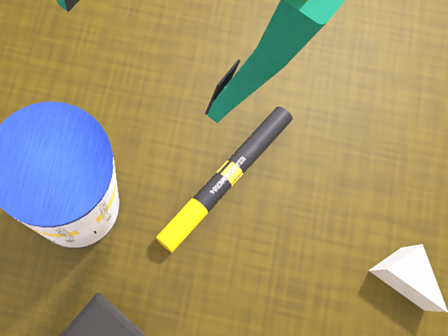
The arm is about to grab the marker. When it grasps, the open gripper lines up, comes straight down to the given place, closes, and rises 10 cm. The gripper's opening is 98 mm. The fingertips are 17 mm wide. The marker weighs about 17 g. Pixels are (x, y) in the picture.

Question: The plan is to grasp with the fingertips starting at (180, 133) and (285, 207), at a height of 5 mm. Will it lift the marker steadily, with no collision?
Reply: Yes.
